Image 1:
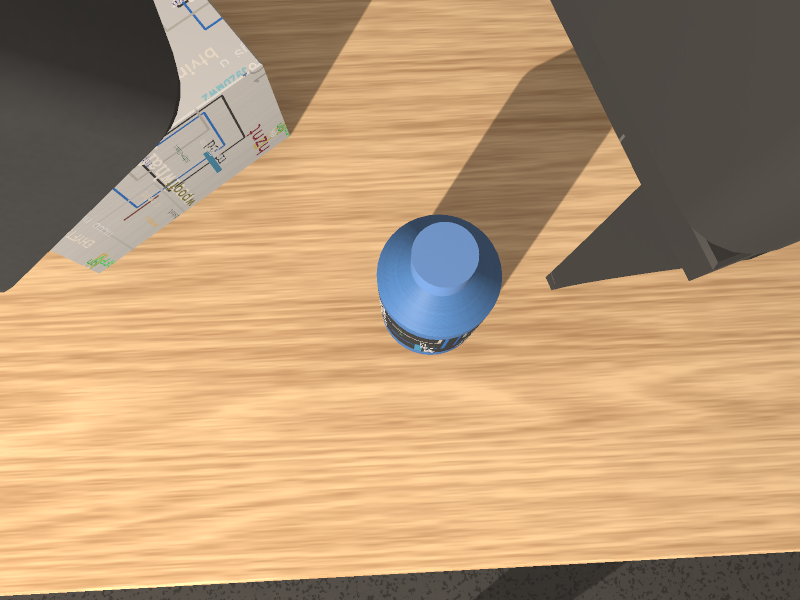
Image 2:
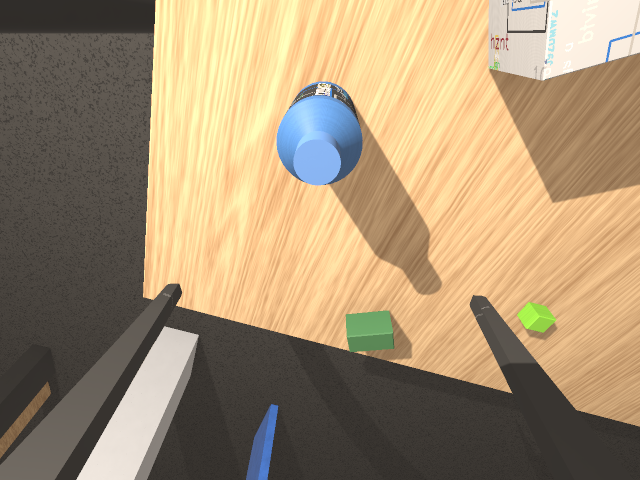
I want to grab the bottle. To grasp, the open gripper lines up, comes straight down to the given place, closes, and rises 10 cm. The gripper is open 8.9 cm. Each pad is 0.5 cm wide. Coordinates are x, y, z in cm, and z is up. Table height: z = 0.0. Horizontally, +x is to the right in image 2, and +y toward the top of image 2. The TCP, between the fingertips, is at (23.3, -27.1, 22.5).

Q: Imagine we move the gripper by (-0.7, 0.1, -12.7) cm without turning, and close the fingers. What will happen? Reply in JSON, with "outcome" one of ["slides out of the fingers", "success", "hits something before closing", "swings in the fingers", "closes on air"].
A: {"outcome": "success"}

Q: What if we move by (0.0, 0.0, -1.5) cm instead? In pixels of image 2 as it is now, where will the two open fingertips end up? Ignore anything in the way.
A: (198, 258) and (454, 267)

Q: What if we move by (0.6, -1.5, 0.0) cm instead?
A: (209, 321) and (477, 332)

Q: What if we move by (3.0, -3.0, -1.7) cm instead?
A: (288, 317) and (510, 326)

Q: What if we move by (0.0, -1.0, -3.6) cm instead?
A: (221, 248) and (433, 256)

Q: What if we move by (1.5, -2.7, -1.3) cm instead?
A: (248, 318) and (477, 327)

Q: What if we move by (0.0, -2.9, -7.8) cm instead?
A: (249, 231) and (406, 237)

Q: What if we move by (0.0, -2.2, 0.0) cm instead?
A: (196, 334) and (454, 345)

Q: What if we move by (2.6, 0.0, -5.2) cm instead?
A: (287, 210) and (489, 217)
